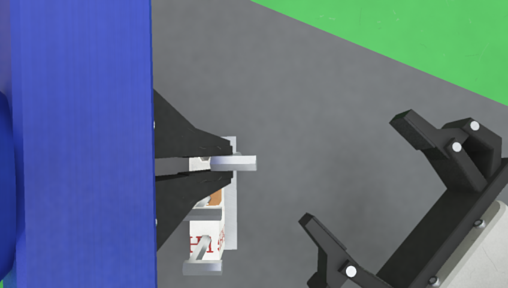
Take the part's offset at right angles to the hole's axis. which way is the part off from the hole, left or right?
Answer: right
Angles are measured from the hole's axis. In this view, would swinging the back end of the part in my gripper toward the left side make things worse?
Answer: Yes
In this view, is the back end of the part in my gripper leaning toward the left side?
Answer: Yes
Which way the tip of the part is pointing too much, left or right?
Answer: It points too much to the right.
